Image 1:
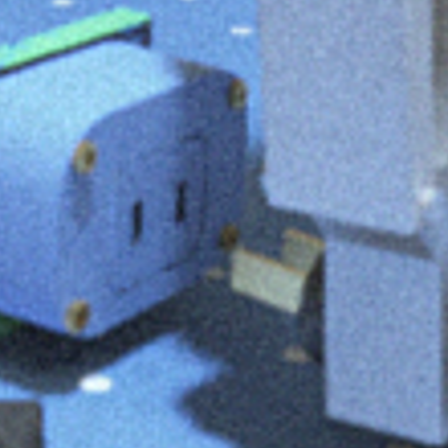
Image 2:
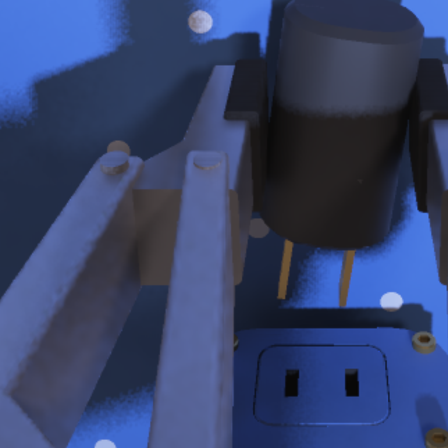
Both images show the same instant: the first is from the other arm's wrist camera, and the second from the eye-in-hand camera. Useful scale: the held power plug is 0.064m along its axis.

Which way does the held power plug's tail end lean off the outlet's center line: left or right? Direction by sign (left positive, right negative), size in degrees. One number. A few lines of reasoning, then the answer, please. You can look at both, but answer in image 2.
Tip at (311, 293)
50 mm back along its center line: (345, 76)
If it were straight, that would be at (308, 73)
The difference has a component of 37.4 px right
At about 5.1 px/mm, that's 37.4 / 5.1 = 7.3 mm
Its tail end leans asin(7.3 / 50) = 8° that way, so its tip points left
Answer: -8
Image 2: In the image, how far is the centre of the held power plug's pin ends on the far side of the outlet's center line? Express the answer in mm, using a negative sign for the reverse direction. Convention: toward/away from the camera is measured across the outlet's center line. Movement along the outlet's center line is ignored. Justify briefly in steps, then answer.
Image 2: tip at (311, 293), outlet at (321, 382)
Image 1: tip at (260, 257), outlet at (159, 212)
Let g be the gap along the axis, d the offset away from image 2's camera, and s the offset to the right in image 2
s ≈ -1.8 mm
In image 2 it looks 16.5 mm out along the axis: 0.74 g + 0.67 d = 16.5
In image 1 it looks 2.4 mm across the axis (down is positive): 0.9 d + 0.44 s = 2.4
Solving: g = 19.1 mm, d = 3.5 mm
Answer: +3.5
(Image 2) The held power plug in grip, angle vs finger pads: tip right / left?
Left
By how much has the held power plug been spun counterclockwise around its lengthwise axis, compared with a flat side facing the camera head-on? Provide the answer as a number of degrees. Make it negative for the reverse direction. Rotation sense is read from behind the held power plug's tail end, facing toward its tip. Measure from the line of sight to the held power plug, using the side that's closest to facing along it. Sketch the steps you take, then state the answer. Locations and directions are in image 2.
Across its tip, its midline runs from (278, 289) to (345, 298)
Square to the camera, that would run from (278, 287) to (345, 299)
So it's rolled about 4° counterclockwise
Answer: +4
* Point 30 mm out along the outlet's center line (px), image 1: (313, 257)
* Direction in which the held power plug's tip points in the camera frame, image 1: [-0.76, -0.23, 0.61]
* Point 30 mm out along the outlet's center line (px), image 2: (320, 258)
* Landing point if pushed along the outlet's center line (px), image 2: (313, 370)
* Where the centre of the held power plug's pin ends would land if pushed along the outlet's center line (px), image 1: (164, 228)
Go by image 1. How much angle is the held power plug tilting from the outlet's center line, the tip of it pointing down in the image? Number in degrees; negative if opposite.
-3
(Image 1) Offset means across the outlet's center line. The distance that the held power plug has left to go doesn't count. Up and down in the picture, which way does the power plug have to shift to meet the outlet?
Up
